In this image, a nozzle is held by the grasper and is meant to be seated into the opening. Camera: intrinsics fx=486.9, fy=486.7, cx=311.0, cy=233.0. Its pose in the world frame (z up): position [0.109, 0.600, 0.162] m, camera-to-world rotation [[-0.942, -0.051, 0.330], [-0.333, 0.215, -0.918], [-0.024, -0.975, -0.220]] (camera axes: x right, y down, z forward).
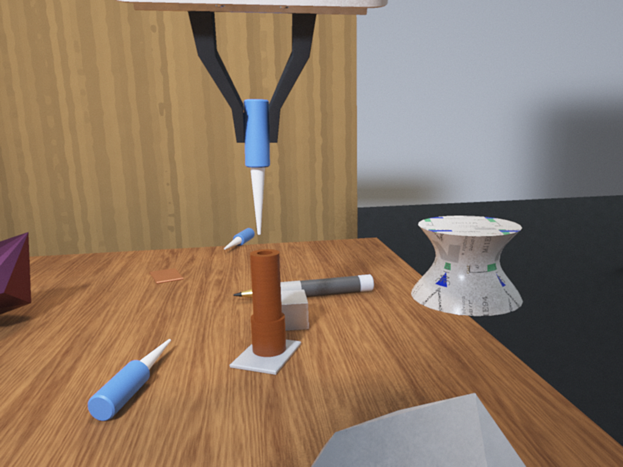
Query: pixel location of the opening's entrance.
(264, 252)
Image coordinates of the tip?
(259, 234)
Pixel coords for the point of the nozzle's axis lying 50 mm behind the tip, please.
(257, 160)
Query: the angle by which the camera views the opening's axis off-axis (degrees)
75 deg
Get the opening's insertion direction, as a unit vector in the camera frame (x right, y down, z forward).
[0.02, 0.98, 0.22]
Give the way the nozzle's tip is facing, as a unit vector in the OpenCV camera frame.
[0.00, 0.98, 0.22]
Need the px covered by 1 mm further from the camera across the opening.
0.4
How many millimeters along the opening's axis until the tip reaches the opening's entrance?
13.1 mm
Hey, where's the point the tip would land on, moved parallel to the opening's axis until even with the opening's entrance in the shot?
(260, 252)
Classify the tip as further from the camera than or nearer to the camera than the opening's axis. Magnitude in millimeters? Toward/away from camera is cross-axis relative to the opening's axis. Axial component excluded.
Hard to tell from this view: somewhere between 7.0 mm nearer and 5.0 mm further. A closer look or another angle would help.
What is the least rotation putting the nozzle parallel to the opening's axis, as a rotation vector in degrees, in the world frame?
[-1, 1, 0]
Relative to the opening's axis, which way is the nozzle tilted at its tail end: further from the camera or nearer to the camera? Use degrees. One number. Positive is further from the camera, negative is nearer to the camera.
0
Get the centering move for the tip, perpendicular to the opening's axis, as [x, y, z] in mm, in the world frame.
[-3.6, 0.1, 0.0]
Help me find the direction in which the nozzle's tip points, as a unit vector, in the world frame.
[0.02, 0.01, -1.00]
